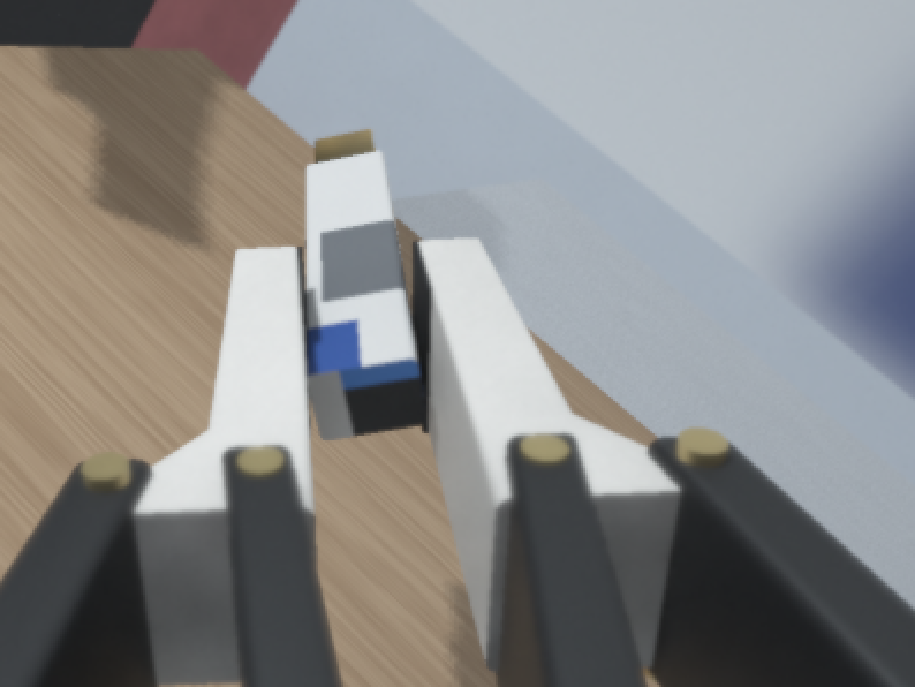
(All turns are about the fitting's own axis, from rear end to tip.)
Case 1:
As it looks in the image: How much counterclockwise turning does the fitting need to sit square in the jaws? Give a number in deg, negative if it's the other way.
-10
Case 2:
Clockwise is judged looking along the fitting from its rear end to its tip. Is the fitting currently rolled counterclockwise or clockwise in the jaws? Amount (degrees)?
10 degrees counterclockwise
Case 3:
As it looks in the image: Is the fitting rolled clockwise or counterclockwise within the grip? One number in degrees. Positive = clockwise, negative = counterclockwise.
-10
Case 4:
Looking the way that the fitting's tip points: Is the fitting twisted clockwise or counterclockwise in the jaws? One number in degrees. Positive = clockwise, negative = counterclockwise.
-10
